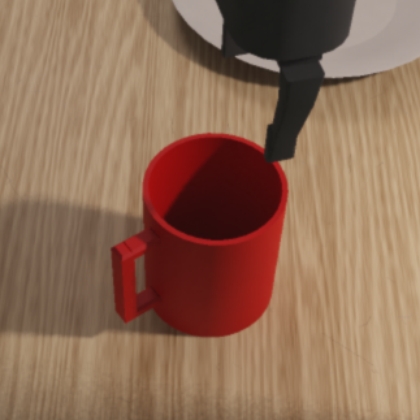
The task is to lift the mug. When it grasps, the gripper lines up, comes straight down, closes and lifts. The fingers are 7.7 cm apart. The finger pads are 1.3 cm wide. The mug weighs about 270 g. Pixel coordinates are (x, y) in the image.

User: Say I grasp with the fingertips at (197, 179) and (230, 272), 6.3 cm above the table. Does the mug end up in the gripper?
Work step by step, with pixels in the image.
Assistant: Way in: a finger hits the mug at (249, 239).
Answer: No
